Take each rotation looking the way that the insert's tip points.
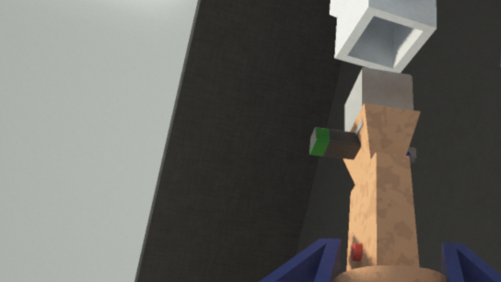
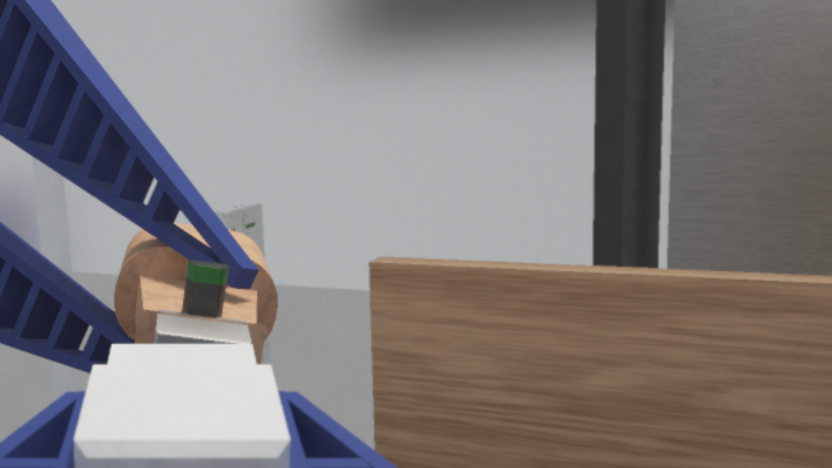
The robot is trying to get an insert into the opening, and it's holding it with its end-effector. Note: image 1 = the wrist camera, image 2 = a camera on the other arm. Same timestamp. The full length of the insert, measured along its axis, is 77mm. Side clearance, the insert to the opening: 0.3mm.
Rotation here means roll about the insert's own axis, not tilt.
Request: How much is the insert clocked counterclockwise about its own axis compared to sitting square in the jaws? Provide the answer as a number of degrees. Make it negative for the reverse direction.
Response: -17
